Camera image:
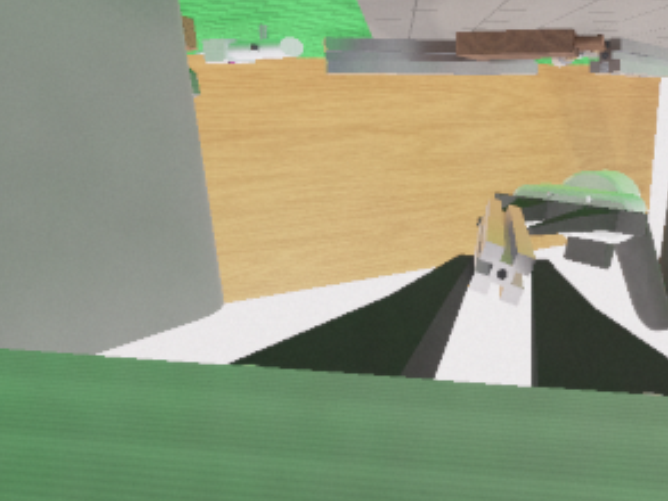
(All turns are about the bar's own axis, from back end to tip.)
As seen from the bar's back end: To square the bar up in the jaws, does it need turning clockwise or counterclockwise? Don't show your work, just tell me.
counterclockwise

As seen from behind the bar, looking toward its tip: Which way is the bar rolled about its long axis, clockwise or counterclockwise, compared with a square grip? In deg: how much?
18 deg clockwise
